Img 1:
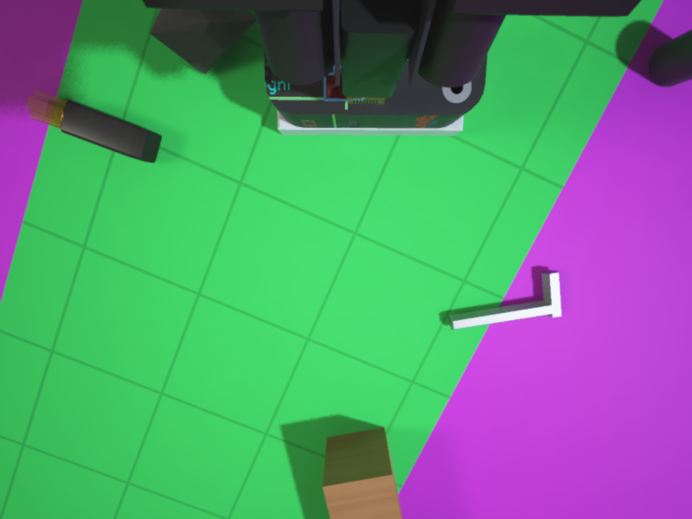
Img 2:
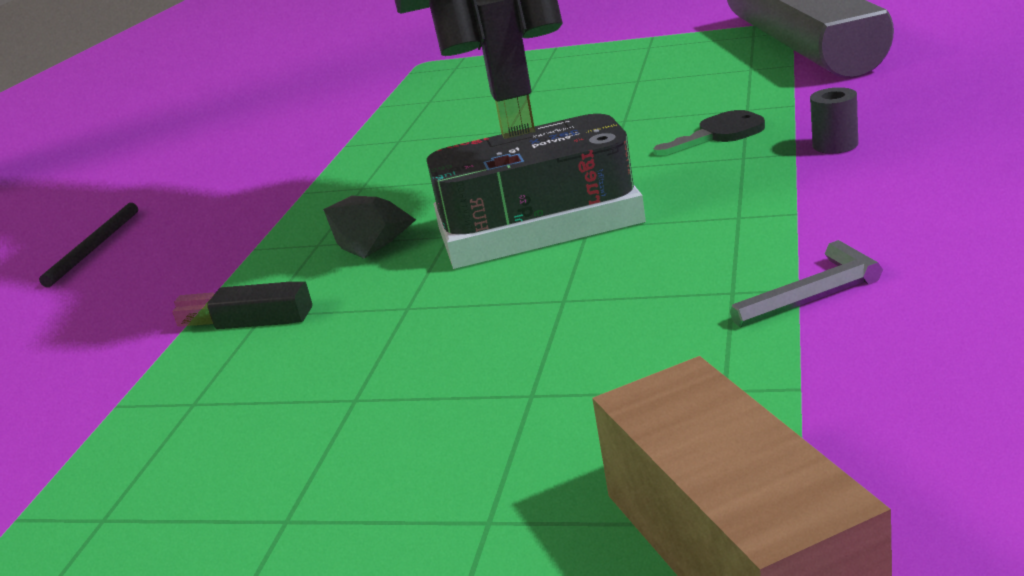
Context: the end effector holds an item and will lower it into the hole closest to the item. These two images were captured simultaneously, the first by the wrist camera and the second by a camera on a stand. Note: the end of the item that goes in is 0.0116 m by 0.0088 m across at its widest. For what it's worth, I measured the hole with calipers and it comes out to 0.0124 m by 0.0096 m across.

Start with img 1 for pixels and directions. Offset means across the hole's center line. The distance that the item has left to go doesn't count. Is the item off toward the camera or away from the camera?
toward the camera

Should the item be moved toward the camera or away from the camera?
away from the camera

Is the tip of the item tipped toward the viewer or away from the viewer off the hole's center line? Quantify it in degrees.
0°
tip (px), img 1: (365, 92)
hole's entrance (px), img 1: (344, 86)
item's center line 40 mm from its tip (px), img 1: (376, 26)
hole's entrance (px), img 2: (503, 161)
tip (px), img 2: (518, 132)
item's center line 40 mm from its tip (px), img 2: (498, 25)
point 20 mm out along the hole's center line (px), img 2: (494, 111)
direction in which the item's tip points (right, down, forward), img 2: [0.17, 0.87, 0.46]
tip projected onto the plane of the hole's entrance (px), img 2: (523, 162)
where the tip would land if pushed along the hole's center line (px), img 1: (363, 103)

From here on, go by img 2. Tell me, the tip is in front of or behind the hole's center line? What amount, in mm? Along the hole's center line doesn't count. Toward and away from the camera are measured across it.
in front, 4.4 mm

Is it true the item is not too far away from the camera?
Yes

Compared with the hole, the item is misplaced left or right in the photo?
Right
